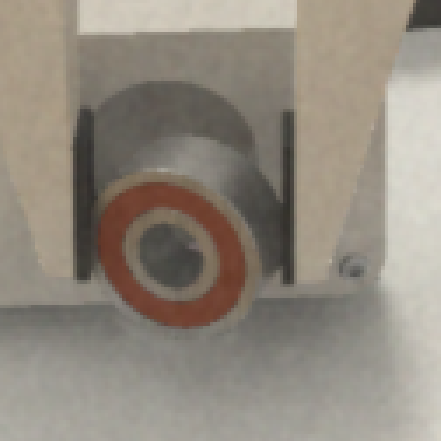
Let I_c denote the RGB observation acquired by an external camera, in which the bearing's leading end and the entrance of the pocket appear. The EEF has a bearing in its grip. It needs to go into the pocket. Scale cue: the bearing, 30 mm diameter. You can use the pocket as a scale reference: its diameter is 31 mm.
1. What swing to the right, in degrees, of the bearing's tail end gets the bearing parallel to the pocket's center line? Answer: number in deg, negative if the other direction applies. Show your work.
Leading end at (200, 220)
10 mm back along its center line: (177, 247)
If it were straight, that would be at (202, 250)
The difference has a component of 24.8 px to the left
At about 6.3 px/mm, that's 24.8 / 6.3 = 3.9 mm
Its tail end leans asin(3.9 / 10) = 23° that way, so its leading end points to the right
So: 23

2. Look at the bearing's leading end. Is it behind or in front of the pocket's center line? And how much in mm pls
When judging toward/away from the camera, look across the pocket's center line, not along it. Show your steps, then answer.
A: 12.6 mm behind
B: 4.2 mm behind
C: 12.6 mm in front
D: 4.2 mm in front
Leading end at (200, 220), pocket at (165, 164)
Gap along the axis ≈ 12.2 mm
Pushed straight in, it lands at (197, 185)
Its miss has a component of 22.5 px away from the viewer
Scale that way ≈ 5.4 px/mm
Offset = 22.5 / 5.4 = 4.2 mm
So: B

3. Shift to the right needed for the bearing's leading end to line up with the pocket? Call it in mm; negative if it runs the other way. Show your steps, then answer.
Leading end at (200, 220), pocket at (165, 164)
Gap along the axis ≈ 12.2 mm
Pushed straight in, it lands at (197, 185)
Its miss has a component of 30.5 px to the right
Scale that way ≈ 6.01 px/mm
Offset = 30.5 / 6.01 = 5.1 mm
So: -5.1

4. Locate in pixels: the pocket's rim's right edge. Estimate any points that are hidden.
(258, 159)

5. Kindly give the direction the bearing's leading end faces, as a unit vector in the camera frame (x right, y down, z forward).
[0.38, -0.30, 0.87]

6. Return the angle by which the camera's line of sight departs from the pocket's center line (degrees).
27°
